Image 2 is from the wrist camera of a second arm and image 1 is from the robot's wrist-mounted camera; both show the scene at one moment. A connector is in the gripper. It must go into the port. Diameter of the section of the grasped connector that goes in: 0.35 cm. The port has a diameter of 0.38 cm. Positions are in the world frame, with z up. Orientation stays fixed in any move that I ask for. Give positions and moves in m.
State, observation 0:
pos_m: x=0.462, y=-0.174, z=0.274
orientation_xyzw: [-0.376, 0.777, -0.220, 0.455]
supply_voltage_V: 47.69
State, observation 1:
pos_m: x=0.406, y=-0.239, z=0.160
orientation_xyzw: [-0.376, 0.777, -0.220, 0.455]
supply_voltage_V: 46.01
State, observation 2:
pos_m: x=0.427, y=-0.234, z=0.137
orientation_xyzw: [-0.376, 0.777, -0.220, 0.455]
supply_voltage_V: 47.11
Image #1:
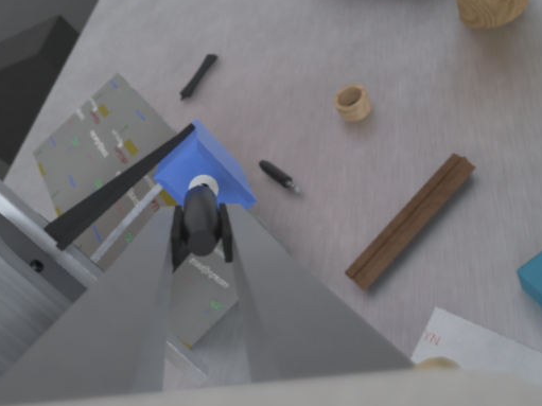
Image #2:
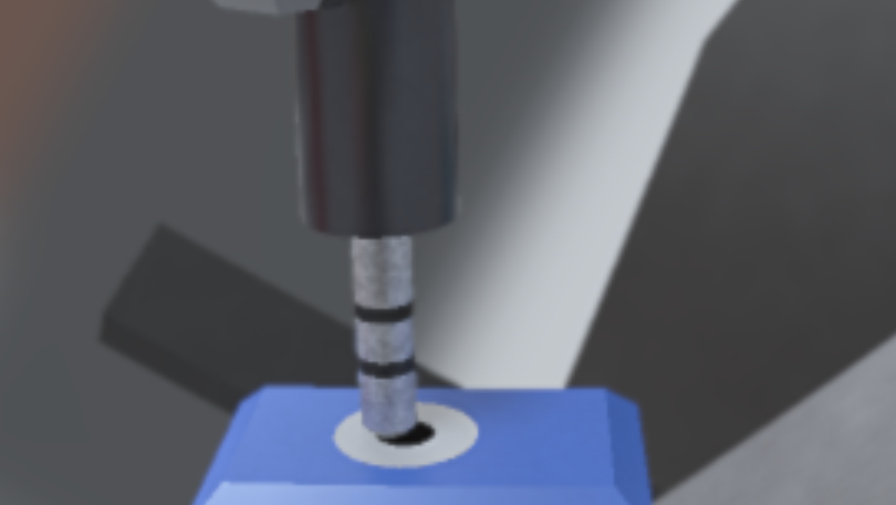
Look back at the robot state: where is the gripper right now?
x=0.427, y=-0.234, z=0.137
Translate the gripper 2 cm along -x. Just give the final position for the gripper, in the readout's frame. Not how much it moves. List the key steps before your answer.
Now at x=0.427, y=-0.234, z=0.137
Move by x=-0.020, y=0.000, z=0.000
x: 0.427 - 0.020 = 0.407
y: -0.234 + 0.000 = -0.234
z: 0.137 + 0.000 = 0.137
So: x=0.407, y=-0.234, z=0.137
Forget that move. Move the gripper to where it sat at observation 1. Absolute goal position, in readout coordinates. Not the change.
x=0.406, y=-0.239, z=0.160
